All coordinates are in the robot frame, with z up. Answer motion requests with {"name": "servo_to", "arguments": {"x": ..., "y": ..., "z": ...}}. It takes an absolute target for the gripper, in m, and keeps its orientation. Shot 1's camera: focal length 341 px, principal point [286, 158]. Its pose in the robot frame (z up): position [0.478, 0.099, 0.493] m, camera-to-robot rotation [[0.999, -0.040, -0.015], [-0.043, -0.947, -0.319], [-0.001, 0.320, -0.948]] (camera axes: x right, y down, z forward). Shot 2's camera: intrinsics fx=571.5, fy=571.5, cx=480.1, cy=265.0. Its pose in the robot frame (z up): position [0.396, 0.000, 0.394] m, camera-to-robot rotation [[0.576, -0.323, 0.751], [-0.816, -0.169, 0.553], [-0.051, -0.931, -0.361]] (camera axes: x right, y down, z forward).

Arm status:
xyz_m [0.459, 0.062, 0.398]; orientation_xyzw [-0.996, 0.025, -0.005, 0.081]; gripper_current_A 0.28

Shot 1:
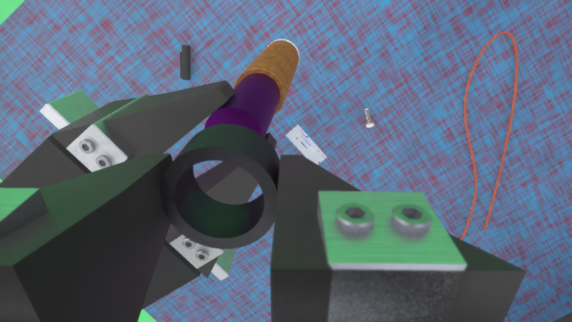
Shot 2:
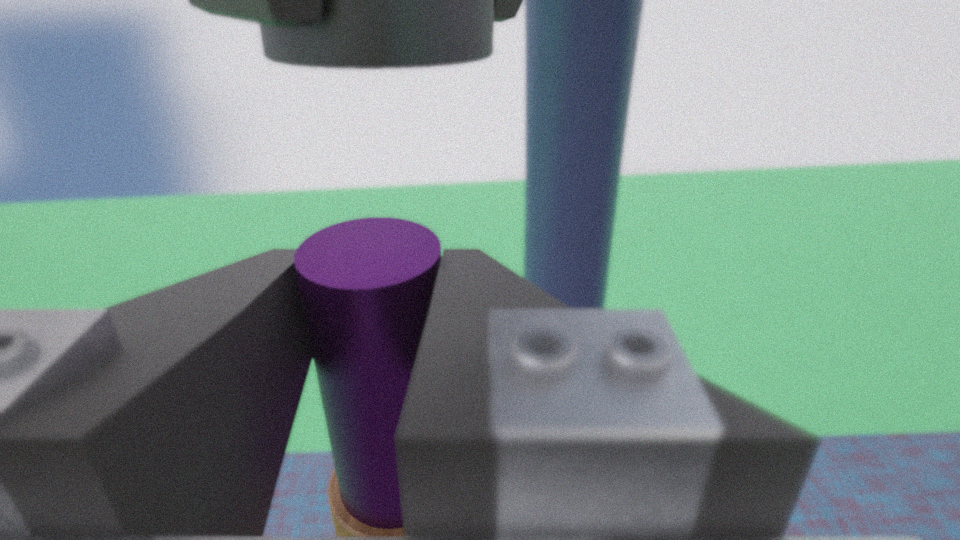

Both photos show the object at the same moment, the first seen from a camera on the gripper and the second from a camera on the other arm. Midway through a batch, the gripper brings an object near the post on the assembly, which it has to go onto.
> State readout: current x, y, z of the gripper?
[0.459, 0.062, 0.398]

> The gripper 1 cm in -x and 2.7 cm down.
{"name": "servo_to", "arguments": {"x": 0.449, "y": 0.062, "z": 0.371}}
